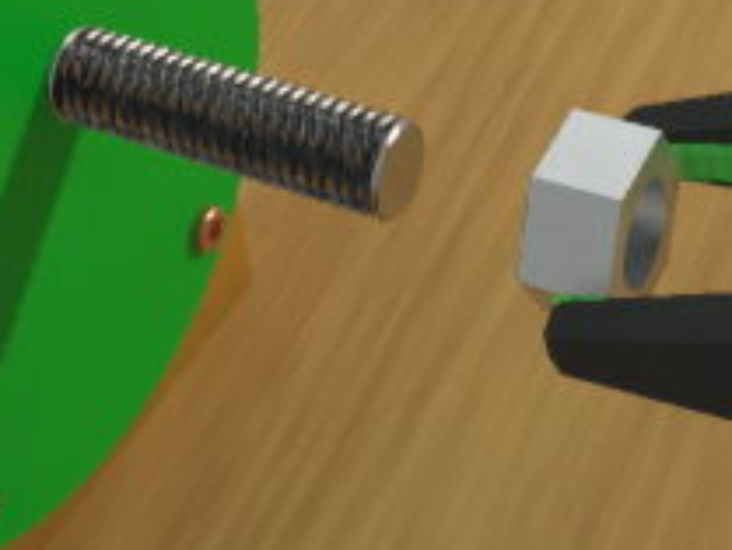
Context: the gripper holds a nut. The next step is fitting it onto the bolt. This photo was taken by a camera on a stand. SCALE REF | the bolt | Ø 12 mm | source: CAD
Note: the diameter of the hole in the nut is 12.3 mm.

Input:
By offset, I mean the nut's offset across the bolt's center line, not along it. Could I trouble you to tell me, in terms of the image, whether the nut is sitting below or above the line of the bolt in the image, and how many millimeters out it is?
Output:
Above, 1 mm
